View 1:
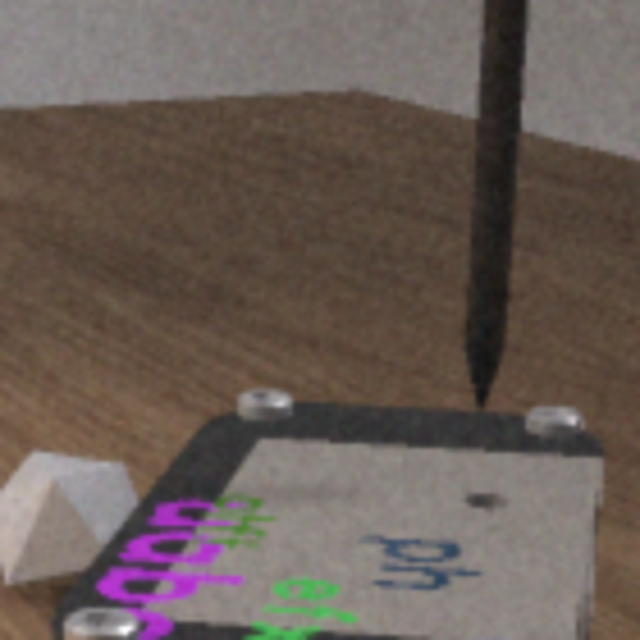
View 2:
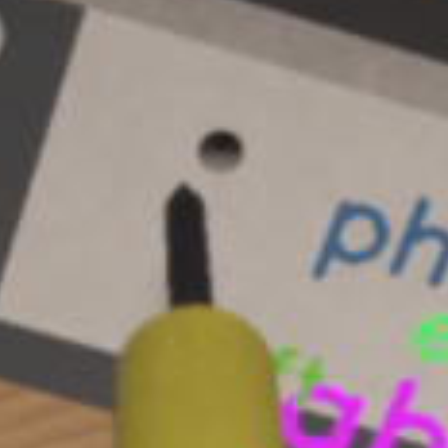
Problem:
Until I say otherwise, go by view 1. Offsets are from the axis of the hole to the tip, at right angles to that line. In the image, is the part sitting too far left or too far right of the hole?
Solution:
Left
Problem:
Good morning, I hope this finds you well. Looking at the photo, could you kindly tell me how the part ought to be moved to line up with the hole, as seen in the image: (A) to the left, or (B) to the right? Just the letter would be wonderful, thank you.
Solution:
B
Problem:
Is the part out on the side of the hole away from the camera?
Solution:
Yes
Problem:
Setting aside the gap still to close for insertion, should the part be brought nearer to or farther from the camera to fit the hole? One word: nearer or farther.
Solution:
nearer
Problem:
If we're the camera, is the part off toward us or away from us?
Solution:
away from us
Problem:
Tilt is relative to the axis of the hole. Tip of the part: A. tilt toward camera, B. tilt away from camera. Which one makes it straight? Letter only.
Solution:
A
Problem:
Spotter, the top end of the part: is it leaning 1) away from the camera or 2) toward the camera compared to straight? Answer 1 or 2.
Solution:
2
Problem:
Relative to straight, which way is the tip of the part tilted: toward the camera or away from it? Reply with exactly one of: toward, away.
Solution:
away
